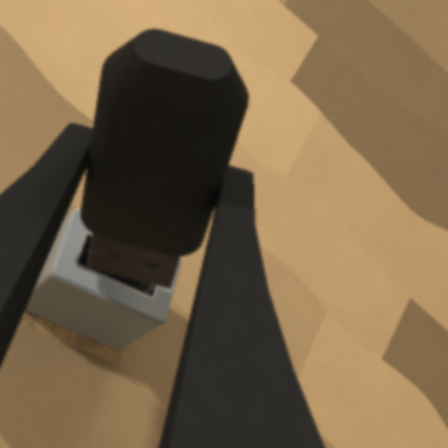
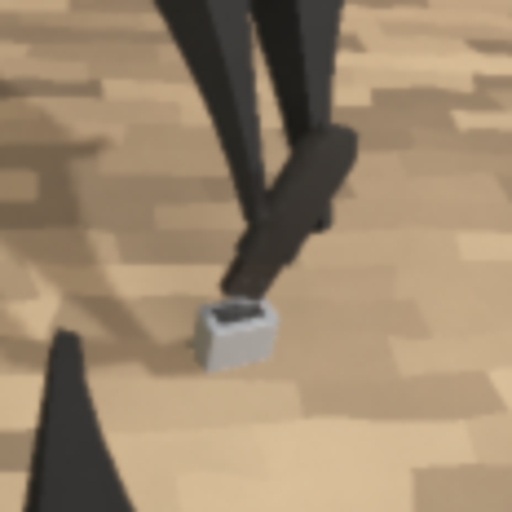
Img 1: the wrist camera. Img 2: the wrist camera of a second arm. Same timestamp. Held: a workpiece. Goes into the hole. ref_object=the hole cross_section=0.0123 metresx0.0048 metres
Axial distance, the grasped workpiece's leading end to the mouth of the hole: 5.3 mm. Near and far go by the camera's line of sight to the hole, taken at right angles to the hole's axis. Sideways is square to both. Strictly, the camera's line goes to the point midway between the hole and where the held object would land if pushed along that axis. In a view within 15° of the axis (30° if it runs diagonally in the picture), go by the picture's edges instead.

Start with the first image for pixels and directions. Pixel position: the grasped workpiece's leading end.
x=133, y=264
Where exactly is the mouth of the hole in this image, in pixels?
x=120, y=265
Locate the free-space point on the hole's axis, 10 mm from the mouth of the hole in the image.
x=151, y=242
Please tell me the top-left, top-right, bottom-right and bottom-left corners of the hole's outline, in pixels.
x=87, y=233, x=161, y=267, x=152, y=297, x=76, y=263
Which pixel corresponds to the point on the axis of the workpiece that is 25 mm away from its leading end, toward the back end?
x=154, y=173
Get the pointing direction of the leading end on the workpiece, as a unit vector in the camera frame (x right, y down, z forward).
[-0.22, 0.64, 0.74]
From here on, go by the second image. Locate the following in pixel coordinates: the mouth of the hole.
x=238, y=312
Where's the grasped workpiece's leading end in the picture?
x=239, y=293
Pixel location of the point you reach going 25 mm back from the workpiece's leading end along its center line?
x=288, y=215
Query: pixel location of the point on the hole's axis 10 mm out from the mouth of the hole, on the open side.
x=245, y=284
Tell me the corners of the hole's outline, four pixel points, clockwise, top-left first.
x=212, y=311, x=257, y=301, x=264, y=314, x=220, y=324
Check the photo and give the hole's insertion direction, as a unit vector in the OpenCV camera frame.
[-0.05, 0.81, 0.59]
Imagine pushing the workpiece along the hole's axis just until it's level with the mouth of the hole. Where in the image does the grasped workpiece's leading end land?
x=236, y=308
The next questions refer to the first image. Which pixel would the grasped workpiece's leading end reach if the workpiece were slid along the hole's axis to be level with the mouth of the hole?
x=116, y=276
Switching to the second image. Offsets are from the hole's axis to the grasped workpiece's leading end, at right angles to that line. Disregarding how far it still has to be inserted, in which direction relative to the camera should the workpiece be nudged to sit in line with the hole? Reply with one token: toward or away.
toward
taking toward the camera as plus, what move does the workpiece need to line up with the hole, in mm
+1.4 mm
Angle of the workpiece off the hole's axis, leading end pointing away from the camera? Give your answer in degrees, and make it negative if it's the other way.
-11
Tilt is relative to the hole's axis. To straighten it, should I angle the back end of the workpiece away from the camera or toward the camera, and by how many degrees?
Toward the camera, 11 degrees
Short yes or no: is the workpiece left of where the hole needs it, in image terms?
Yes
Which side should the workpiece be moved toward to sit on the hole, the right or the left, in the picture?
right
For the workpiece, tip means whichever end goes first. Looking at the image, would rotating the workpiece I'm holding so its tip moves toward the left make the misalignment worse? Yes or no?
Yes
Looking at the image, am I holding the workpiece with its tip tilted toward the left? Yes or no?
Yes
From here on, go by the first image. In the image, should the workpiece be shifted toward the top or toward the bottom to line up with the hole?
Toward the top
